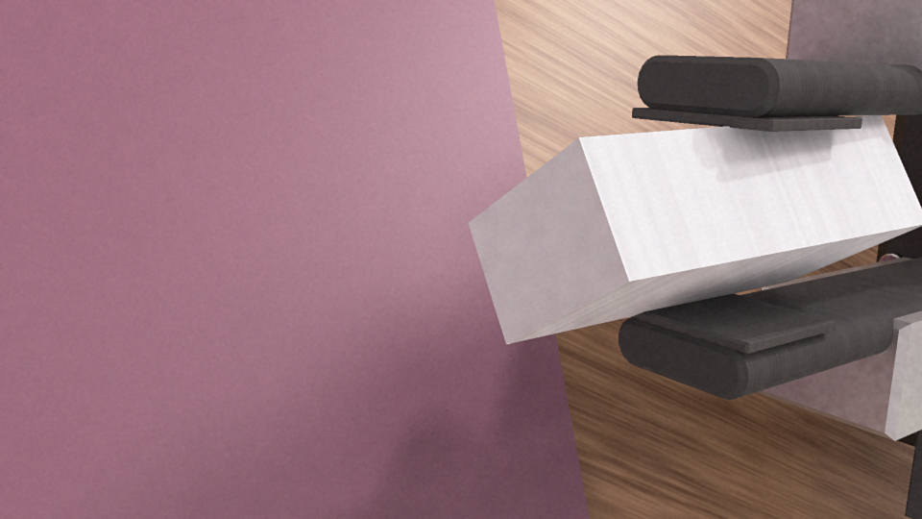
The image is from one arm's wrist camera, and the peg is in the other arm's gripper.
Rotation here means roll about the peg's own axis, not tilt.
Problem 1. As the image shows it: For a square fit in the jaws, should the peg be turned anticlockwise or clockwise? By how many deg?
31 deg clockwise
